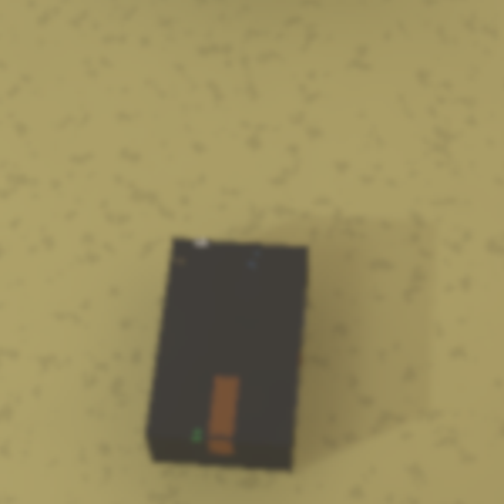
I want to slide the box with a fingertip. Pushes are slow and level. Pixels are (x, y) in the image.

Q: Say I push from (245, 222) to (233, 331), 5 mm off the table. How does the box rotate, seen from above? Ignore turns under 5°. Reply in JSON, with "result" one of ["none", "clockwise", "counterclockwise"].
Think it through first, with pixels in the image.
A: In the image, it goes mostly down.
The center of mass is at (231, 352). Projected to the push's height, it's at (232, 362).
The push's line passes through the center of mass.
Pushing down, through the center of mass, slides it with almost no turn.
Answer: {"result": "none"}
